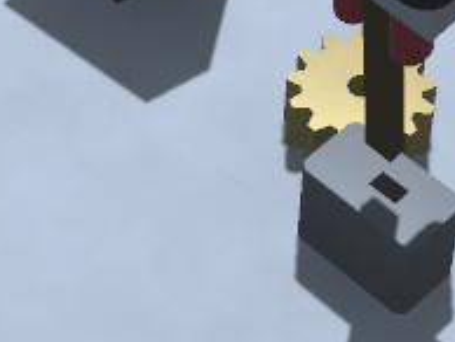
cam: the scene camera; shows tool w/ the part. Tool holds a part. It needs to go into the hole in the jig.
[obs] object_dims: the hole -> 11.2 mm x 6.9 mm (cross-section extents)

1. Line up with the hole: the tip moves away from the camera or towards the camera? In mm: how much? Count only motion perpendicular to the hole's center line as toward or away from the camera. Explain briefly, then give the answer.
Tip at (384, 147), hole at (388, 187)
Gap along the axis ≈ 19.1 mm
Pushed straight in, it lands at (379, 185)
Its miss has a component of 0.7 px away from the camera
Scale that way ≈ 2.55 px/mm
Offset = 0.7 / 2.55 = 0.3 mm
=> Towards, 0.3 mm
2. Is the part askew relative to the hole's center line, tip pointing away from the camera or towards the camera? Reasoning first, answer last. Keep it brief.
If it were straight, the part would be seen about 39° from end-on
It's seen about 33° from end-on
Its back end leans 39 - 33 = 6° towards the camera, so its tip points away from the camera
=> Away
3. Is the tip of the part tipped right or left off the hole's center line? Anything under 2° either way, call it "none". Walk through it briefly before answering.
Tip at (384, 147)
50 mm back along its center line: (384, 51)
If it were straight, that would be at (398, 39)
The difference has a component of 12.9 px left
At about 3.48 px/mm, that's 12.9 / 3.48 = 3.7 mm
Its back end leans asin(3.7 / 50) = 4° that way, so its tip points right
=> Right
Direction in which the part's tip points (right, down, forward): [0.06, 0.64, 0.76]
